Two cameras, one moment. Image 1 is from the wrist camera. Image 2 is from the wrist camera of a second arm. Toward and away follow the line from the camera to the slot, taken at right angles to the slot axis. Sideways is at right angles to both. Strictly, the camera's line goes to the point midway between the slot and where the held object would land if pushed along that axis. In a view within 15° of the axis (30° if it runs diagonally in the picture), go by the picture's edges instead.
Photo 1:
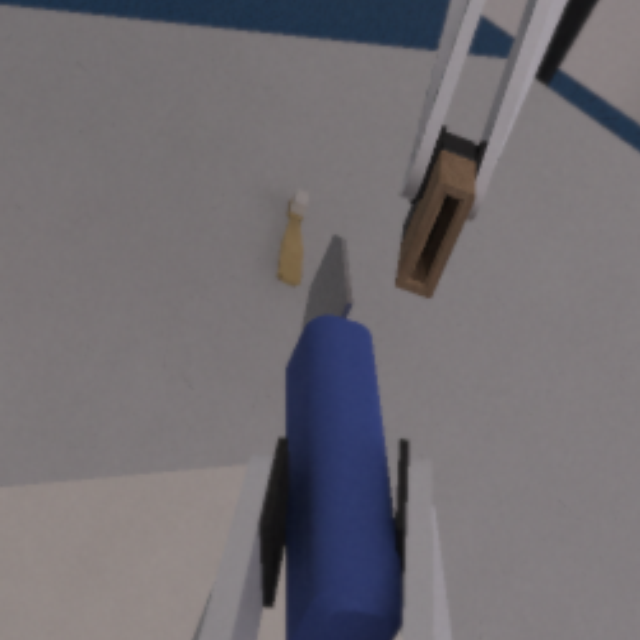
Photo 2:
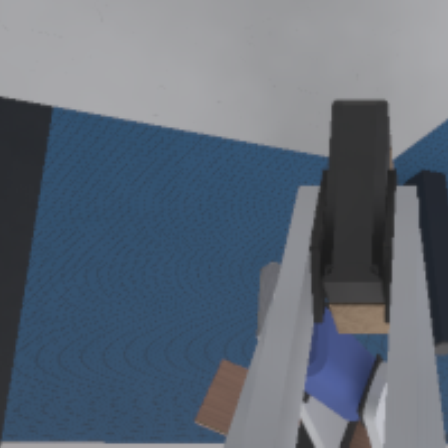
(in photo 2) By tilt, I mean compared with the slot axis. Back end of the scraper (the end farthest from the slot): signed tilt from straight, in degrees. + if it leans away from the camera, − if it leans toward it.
-4°

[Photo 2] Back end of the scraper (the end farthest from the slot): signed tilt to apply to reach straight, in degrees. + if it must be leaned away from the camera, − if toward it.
4°

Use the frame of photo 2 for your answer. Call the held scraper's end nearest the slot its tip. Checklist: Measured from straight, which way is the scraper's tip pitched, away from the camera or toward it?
The tip is pitched 4° away from the camera.

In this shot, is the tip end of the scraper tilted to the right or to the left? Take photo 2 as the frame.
It's tilted to the left.

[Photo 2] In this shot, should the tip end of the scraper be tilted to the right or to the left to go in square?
It should be tilted to the right.

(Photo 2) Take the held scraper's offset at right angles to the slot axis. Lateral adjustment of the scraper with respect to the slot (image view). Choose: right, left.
Right

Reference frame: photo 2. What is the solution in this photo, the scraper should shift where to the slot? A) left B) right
B
